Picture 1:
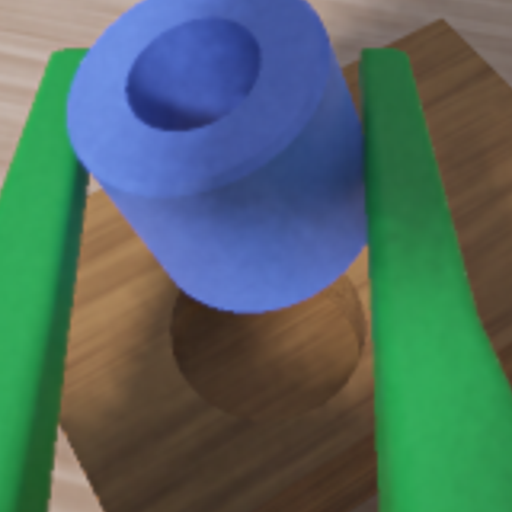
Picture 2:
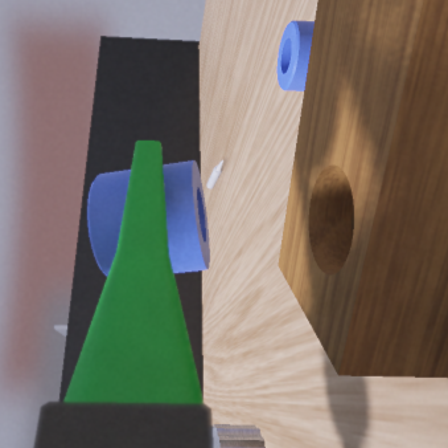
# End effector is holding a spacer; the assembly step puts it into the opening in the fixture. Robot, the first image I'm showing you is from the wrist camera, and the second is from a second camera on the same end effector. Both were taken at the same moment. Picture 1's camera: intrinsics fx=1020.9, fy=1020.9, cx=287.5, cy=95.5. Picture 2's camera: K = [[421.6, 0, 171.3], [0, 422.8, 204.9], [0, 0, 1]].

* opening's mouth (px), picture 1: [268, 324]
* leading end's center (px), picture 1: [265, 203]
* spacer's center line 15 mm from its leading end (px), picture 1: [224, 130]
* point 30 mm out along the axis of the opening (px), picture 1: [264, 213]
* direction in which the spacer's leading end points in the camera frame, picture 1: [0.26, 0.59, 0.76]
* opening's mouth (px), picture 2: [328, 219]
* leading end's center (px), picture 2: [201, 214]
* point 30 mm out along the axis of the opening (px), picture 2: [210, 215]
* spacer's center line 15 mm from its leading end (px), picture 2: [143, 221]
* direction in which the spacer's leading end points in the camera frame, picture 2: [0.98, -0.12, -0.17]
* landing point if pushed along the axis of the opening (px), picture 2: [328, 219]
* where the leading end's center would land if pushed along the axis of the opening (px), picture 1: [269, 324]
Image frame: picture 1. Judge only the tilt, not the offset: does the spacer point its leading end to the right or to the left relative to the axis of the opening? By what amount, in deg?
15° right
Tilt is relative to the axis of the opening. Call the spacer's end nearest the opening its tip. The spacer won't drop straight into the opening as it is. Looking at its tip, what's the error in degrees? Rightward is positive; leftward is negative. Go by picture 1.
+15°
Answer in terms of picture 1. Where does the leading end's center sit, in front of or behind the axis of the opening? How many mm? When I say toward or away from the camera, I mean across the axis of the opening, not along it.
0.0 mm
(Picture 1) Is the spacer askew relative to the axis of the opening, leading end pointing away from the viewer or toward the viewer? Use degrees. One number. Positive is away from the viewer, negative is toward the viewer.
-1
